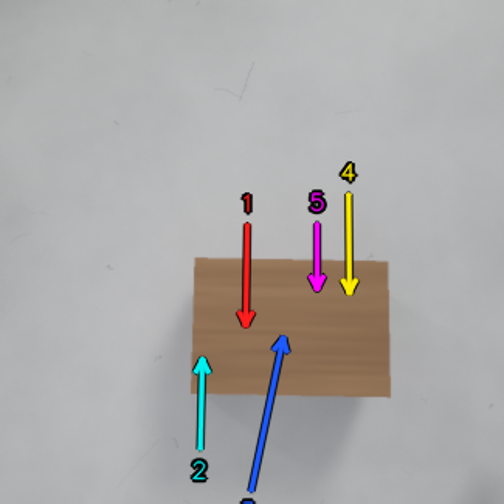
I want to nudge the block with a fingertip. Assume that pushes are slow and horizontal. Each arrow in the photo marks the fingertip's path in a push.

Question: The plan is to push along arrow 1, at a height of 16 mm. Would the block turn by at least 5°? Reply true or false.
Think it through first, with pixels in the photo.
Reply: The push goes from [247, 225] to [245, 325].
In the photo, it goes mostly down.
The center of mass is at [286, 331].
The push's line passes left of the center of mass.
Pushing down, left of the center of mass, turns it counterclockwise.
Answer: true
